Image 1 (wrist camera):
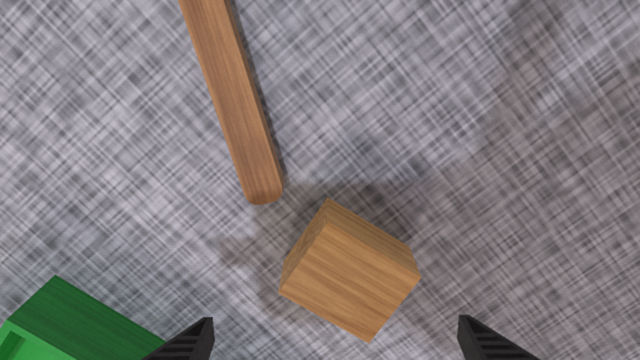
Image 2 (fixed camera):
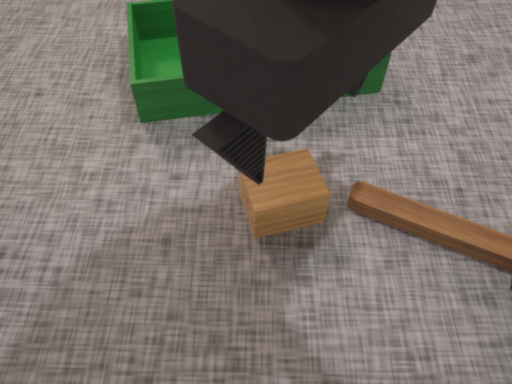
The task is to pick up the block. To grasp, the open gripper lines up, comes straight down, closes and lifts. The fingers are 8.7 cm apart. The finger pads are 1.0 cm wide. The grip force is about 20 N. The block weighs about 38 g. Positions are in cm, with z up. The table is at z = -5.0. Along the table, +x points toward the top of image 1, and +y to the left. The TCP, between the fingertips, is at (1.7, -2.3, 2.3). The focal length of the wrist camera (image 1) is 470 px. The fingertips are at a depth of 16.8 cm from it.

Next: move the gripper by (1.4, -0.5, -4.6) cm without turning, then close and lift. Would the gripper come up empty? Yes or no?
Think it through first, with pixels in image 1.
Open fingertips: (245, 239) and (443, 237)
Their height above the table: 2.7 cm
Way in: clear.
The fingers overlap it by 0.4 cm from their tips.
They meet a corner or a slope.
That's too steep for friction to hold.
Answer: Yes

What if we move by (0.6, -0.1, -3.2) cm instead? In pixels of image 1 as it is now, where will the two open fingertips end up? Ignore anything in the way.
(231, 270) and (439, 268)
